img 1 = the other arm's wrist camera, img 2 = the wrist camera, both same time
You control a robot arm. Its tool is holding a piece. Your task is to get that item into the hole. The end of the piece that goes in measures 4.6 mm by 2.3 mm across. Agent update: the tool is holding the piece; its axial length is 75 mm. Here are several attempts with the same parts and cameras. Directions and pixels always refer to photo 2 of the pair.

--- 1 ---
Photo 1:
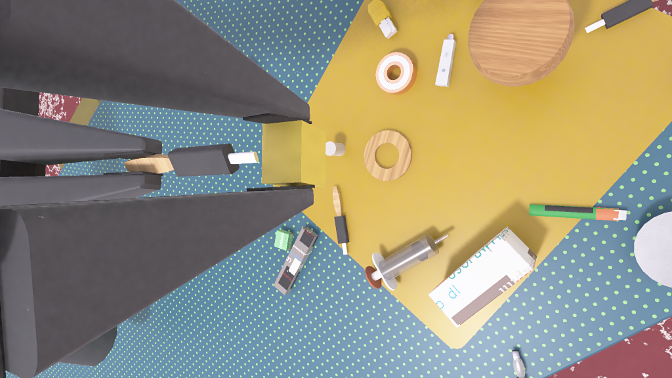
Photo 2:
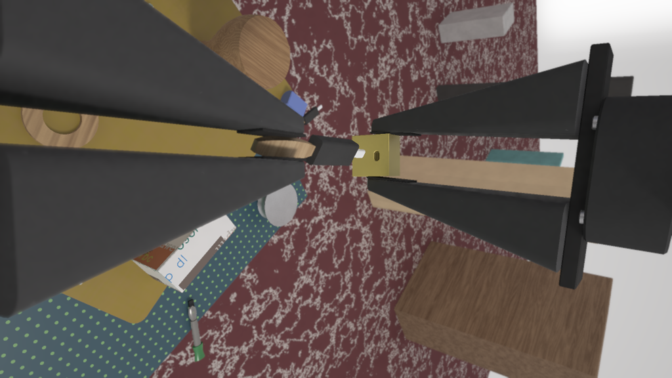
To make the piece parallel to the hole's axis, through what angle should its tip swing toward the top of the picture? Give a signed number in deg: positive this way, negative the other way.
-1
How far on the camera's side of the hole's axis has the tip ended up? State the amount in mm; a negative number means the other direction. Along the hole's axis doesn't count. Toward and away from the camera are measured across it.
-3.7
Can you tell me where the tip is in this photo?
[362, 153]
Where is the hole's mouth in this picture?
[376, 156]
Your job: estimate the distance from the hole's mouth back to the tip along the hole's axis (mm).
9.3 mm

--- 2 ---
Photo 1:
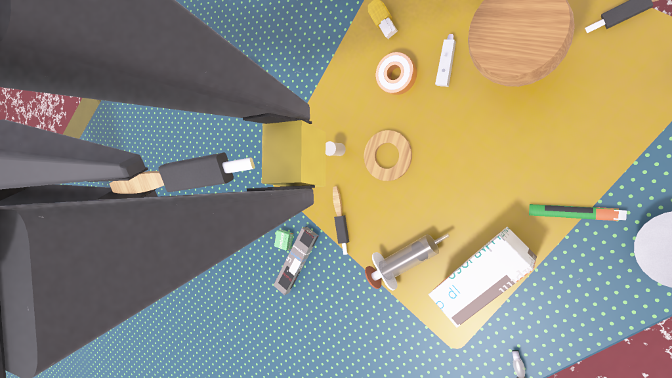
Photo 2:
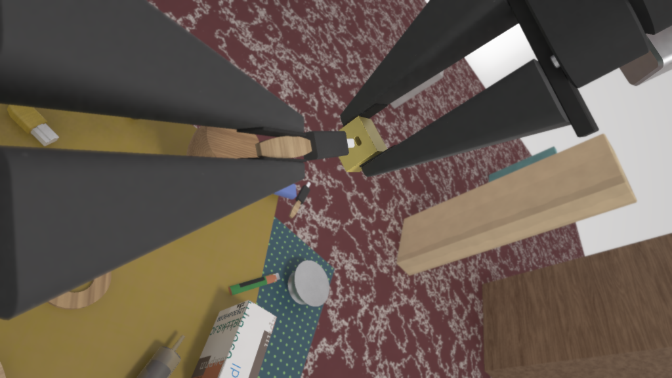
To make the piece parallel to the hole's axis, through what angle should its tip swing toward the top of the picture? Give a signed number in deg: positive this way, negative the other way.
-5
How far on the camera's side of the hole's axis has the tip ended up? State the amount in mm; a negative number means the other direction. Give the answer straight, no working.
1.5
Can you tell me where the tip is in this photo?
[352, 142]
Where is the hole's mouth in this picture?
[357, 141]
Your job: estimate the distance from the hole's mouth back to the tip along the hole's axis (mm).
8.5 mm

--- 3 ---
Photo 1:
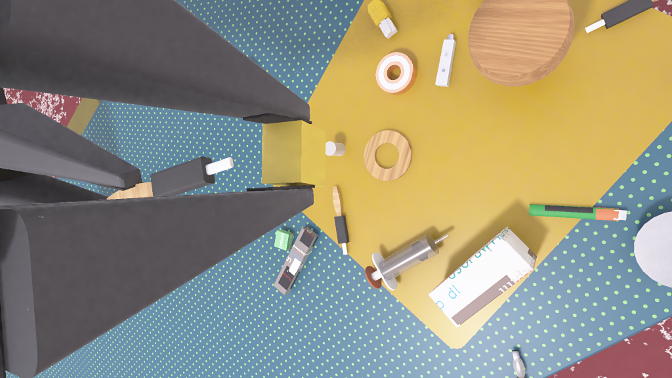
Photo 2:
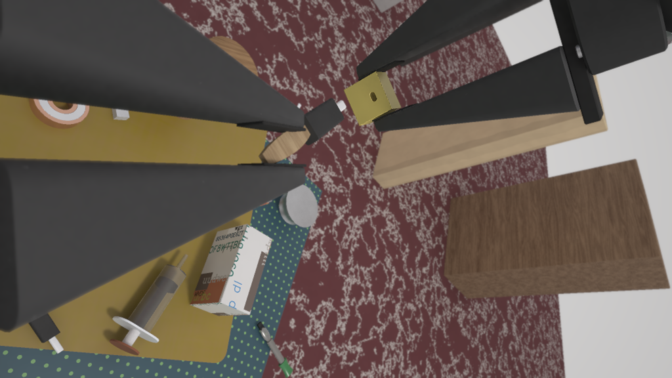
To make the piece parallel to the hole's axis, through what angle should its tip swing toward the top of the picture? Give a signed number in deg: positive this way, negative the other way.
-13
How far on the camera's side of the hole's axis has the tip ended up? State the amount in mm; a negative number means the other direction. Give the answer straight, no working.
-6.9
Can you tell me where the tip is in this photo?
[342, 104]
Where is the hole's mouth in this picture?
[373, 96]
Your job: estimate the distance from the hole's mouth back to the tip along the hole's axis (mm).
23.8 mm

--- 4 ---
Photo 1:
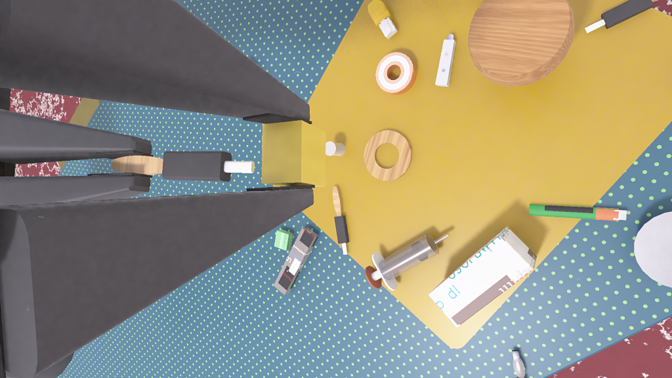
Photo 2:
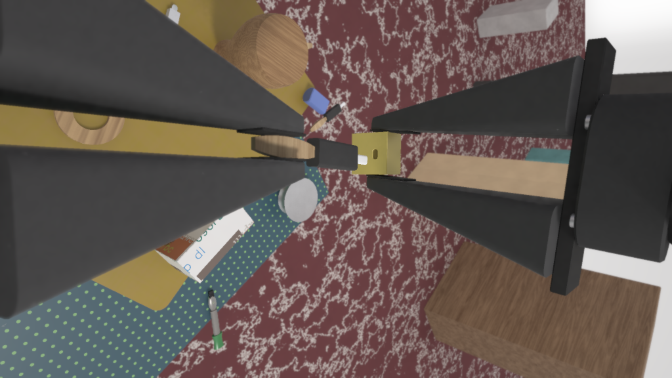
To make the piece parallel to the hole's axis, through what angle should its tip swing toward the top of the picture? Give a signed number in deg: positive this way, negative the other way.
3
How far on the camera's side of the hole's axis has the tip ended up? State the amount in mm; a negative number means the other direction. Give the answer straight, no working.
-0.3
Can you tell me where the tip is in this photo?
[365, 160]
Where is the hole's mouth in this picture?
[375, 154]
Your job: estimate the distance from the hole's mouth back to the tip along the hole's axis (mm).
8.7 mm
